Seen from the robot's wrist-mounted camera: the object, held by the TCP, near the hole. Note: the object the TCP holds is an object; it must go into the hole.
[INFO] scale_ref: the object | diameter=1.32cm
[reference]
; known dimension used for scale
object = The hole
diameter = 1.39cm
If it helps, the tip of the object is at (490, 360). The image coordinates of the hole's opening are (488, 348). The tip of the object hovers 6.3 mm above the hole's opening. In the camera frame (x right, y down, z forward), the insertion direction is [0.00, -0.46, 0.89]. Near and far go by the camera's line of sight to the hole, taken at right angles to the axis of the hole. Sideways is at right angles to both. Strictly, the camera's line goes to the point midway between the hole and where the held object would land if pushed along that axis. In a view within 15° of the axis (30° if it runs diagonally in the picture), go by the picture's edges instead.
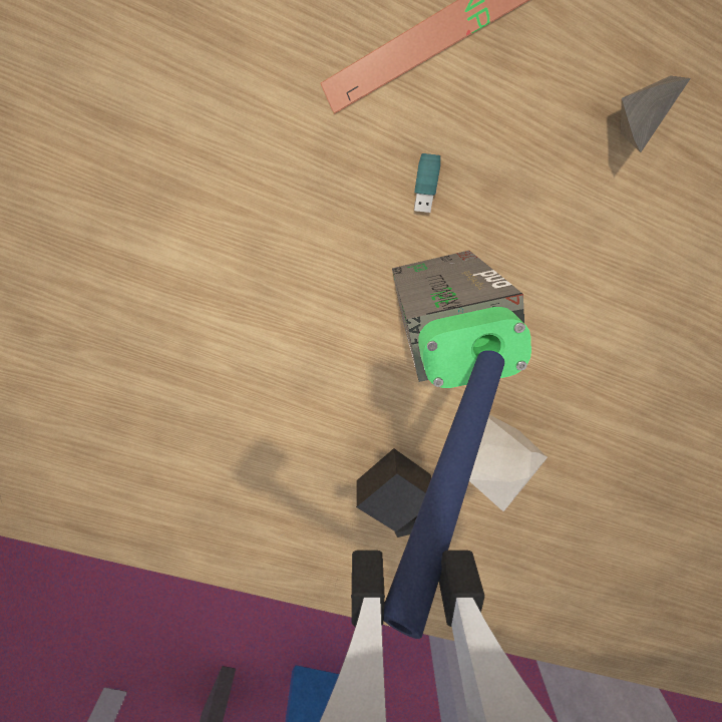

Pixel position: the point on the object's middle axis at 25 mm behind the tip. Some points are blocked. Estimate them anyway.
(478, 396)

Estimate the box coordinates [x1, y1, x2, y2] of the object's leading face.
[477, 350, 504, 370]

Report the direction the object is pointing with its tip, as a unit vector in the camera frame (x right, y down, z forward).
[0.43, -0.65, 0.63]

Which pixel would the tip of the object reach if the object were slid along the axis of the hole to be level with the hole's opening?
(487, 355)

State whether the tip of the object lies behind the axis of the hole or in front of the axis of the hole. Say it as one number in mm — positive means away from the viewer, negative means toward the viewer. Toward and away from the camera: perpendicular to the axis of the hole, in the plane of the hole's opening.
2.9

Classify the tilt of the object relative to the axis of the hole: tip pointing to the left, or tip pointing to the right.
right

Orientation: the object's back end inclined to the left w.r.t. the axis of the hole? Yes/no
yes

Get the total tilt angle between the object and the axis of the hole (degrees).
31
